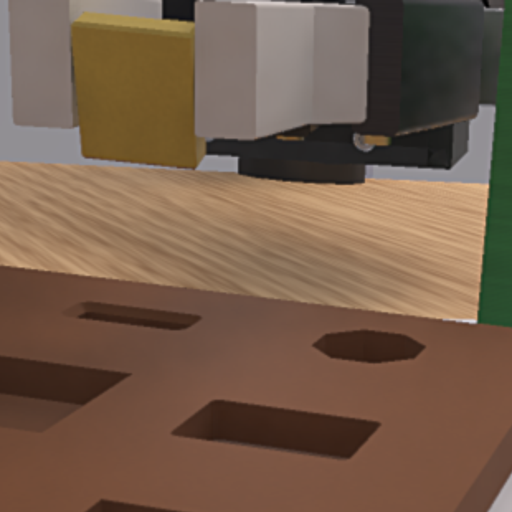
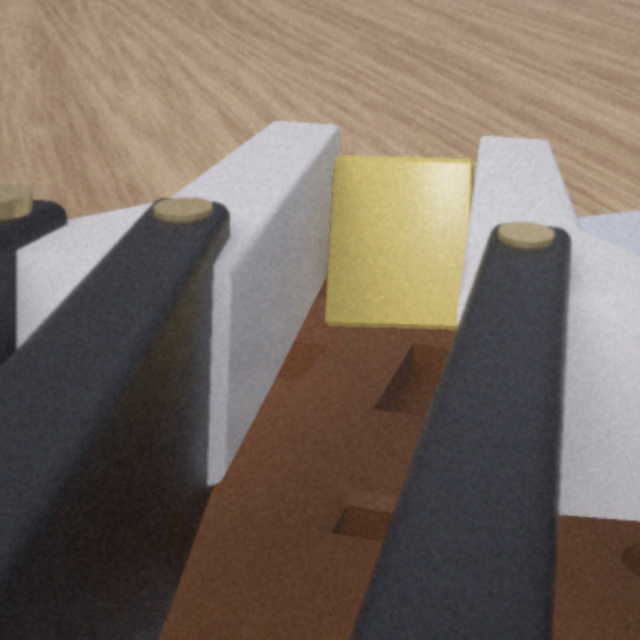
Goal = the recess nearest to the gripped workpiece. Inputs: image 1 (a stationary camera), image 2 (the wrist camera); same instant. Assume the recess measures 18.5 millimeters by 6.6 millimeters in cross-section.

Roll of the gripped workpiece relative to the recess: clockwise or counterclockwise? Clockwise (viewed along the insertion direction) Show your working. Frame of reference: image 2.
Across its leading end, its midline runs from x=331, y=322 to x=465, y=326
Matched to the recess, that would run from x=333, y=321 to x=464, y=328
So it's rolled about 8° counterclockwise
=> counterclockwise
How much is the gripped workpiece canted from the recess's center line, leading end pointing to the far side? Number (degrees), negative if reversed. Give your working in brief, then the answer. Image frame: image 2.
If it were straight, the gripped workpiece would be seen about 68° from end-on
It's seen about 81° from end-on
Its back end leans 81 - 68 = 13° to the far side, so its leading end points to the near side
=> -13
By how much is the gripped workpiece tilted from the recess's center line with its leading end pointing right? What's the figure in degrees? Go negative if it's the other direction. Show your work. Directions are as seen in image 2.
Leading end at x=398, y=324
20 mm back along its center line: x=405, y=160
If it were straight, that would be at x=406, y=164
The difference has a component of 2.3 px left
At about 8.04 px/mm, that's 2.3 / 8.04 = 0.3 mm
Its back end leans asin(0.3 / 20) = 1° that way, so its leading end points right
=> 1
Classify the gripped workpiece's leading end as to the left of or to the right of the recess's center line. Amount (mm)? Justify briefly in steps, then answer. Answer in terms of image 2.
Leading end at x=398, y=324, recess at x=410, y=521
Gap along the axis ≈ 24.5 mm
Pushed straight in, it lands at x=388, y=517
Its miss has a component of 21.9 px left
Scale that way ≈ 8.05 px/mm
Offset = 21.9 / 8.05 = 2.7 mm
=> left, 2.7 mm
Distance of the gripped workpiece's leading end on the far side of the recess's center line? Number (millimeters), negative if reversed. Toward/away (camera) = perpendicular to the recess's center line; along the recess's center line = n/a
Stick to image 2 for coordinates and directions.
0.8
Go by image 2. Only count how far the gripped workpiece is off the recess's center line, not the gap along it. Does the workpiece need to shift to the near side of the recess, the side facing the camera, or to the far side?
near
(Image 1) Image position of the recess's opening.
x=131, y=315
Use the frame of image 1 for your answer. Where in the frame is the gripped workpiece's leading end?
x=144, y=158
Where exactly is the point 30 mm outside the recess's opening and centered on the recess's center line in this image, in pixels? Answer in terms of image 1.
x=125, y=118
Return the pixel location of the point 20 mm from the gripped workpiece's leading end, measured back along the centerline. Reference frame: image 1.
x=136, y=24
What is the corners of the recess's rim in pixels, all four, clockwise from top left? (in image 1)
x=66, y=313, x=86, y=303, x=195, y=317, x=178, y=328
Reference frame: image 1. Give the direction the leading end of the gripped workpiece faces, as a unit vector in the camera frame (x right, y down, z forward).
[-0.06, 0.82, 0.57]
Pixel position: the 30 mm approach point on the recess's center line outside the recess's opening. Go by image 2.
x=422, y=283
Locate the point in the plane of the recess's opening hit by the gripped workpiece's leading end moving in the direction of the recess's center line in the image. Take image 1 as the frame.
x=147, y=317
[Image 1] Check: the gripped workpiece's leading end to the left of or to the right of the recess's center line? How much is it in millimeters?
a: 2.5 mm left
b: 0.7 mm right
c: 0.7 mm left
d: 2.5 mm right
d
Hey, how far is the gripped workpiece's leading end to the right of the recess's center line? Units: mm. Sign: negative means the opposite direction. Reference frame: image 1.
2.5
